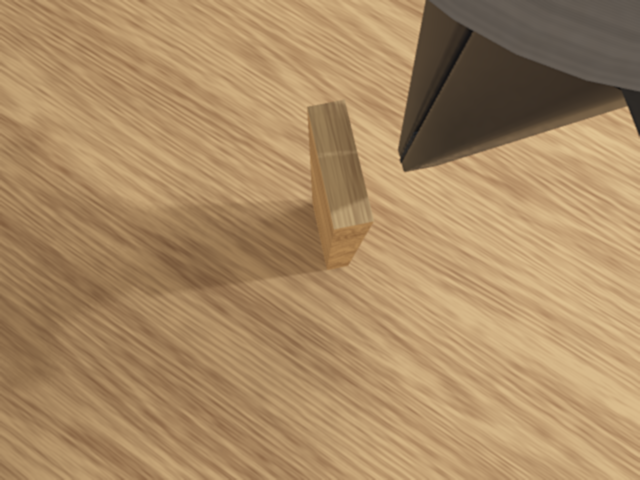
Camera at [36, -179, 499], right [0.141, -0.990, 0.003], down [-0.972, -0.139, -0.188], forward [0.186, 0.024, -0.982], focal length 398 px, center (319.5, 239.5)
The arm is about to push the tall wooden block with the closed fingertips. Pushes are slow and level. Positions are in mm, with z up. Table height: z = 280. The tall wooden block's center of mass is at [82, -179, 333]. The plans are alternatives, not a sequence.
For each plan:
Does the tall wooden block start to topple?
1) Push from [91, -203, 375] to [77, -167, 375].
Yes.
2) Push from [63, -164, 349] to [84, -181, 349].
Yes.
